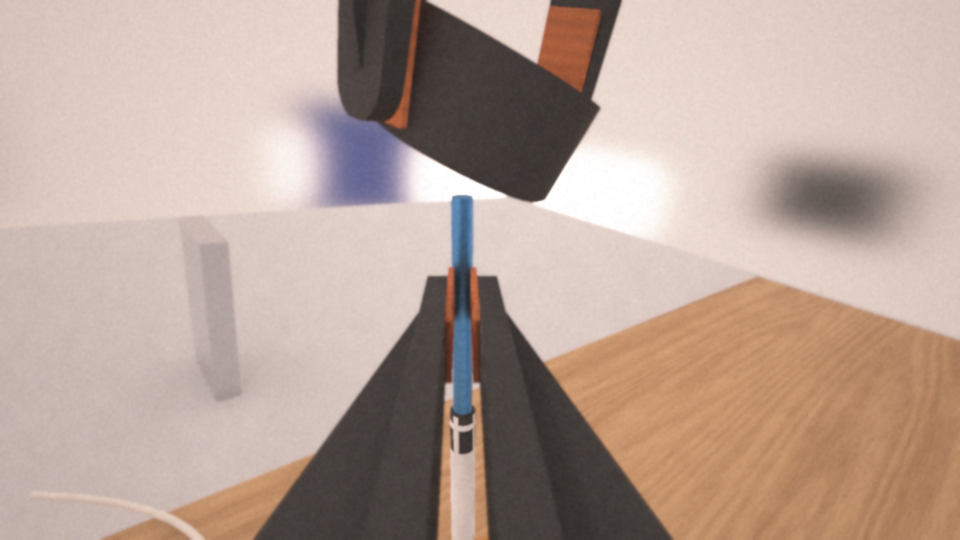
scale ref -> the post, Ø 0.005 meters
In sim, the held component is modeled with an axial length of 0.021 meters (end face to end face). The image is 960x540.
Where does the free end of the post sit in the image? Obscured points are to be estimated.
(462, 196)
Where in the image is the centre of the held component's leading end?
(456, 151)
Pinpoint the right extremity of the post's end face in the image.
(473, 196)
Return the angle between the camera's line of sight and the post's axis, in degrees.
77°
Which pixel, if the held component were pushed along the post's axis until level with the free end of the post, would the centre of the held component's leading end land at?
(457, 197)
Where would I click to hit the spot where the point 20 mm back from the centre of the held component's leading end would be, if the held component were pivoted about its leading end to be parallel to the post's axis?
(456, 46)
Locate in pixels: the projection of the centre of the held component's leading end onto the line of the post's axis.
(462, 151)
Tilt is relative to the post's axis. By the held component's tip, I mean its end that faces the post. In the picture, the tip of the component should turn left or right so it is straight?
right
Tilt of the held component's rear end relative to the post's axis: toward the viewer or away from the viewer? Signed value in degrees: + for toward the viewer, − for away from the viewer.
3
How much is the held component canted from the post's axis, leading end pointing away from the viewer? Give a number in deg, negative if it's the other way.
3
